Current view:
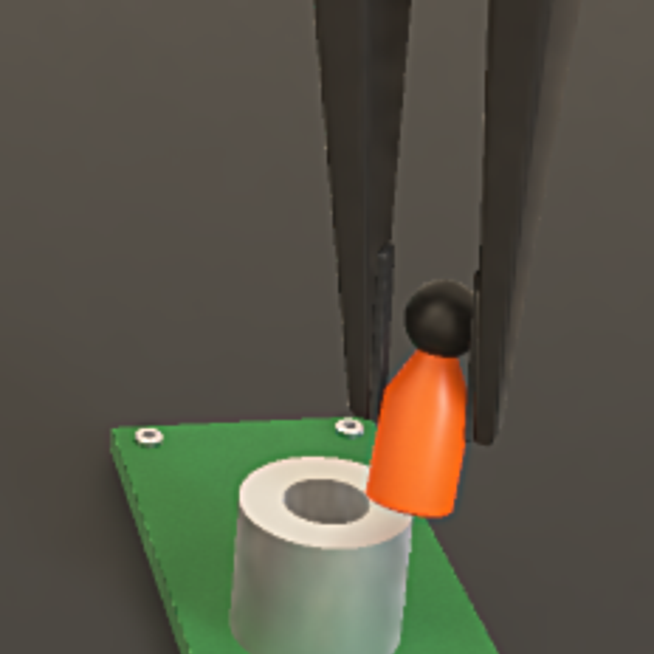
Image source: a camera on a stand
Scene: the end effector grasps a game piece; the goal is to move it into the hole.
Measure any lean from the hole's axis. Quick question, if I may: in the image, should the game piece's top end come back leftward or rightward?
It should come back 5° leftward.
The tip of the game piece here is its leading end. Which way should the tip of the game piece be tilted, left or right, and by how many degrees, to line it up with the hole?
Right, 5 degrees
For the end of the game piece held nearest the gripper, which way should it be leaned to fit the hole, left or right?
left
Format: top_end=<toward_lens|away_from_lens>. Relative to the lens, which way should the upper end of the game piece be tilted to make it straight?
top_end=toward_lens
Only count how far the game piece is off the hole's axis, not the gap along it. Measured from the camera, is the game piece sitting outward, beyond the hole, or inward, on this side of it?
Inward
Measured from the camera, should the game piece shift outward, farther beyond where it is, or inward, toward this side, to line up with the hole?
Outward
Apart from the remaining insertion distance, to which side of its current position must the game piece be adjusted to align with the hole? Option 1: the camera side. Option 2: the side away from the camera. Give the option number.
2
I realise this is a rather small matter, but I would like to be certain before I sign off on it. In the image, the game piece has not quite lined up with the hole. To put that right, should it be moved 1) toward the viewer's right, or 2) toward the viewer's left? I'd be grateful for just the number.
2
